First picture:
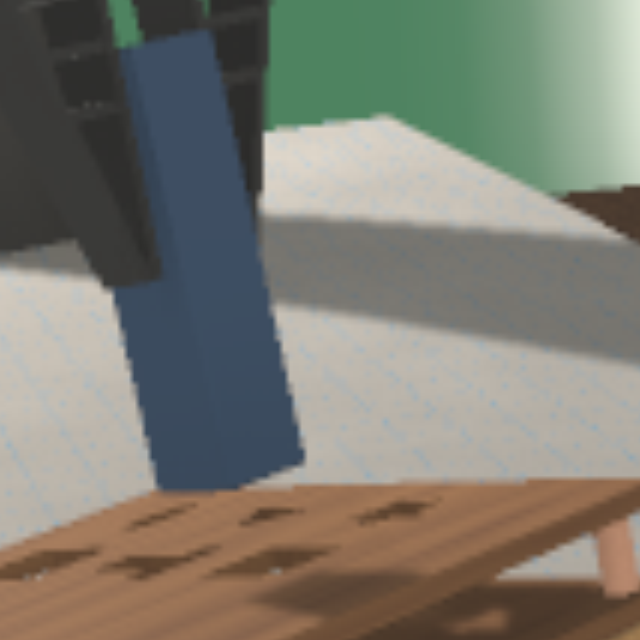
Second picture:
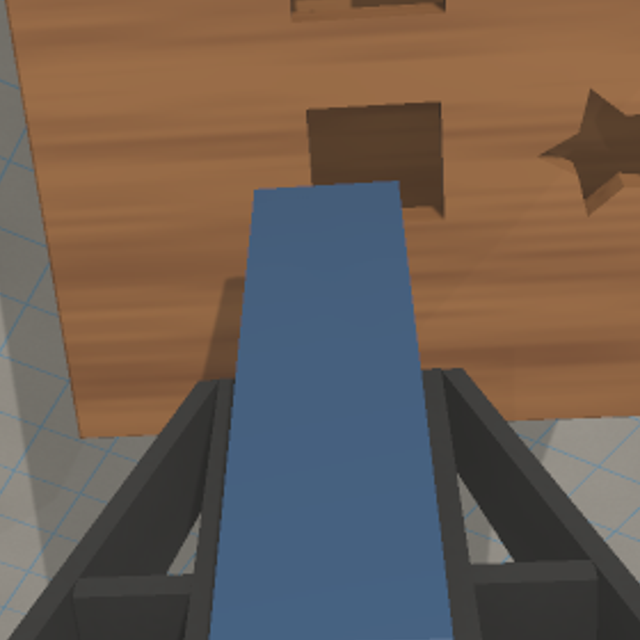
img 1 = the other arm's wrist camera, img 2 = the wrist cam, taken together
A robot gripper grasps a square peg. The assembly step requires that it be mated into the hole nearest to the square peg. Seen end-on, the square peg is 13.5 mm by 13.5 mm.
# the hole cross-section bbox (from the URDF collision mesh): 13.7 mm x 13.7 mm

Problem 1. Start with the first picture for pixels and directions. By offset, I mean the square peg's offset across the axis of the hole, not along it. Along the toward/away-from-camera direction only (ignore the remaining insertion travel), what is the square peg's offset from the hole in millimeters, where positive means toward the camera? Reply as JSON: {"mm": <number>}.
{"mm": 5}

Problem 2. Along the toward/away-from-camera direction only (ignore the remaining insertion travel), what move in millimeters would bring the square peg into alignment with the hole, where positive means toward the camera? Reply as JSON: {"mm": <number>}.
{"mm": -5}

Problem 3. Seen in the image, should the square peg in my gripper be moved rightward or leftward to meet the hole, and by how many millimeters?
Rightward, 2 mm

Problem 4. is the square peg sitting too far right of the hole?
no

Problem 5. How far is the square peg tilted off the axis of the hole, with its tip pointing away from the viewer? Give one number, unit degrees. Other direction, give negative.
0

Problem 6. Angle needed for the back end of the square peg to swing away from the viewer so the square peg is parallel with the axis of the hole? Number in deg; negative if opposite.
0
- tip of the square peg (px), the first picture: (232, 479)
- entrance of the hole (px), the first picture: (269, 562)
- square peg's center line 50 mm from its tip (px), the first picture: (144, 93)
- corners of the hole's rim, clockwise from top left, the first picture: (195, 577), (269, 547), (343, 547), (269, 578)
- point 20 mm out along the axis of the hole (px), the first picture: (236, 412)
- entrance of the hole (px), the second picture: (376, 165)
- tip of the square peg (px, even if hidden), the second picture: (330, 245)
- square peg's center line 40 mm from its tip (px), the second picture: (335, 537)
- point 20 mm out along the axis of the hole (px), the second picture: (385, 264)
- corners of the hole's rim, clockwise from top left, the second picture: (305, 109), (441, 101), (444, 220), (314, 227)
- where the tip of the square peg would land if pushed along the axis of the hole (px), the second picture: (329, 185)
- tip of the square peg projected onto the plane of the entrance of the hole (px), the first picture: (253, 573)

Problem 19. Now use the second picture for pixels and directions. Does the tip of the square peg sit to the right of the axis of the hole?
no
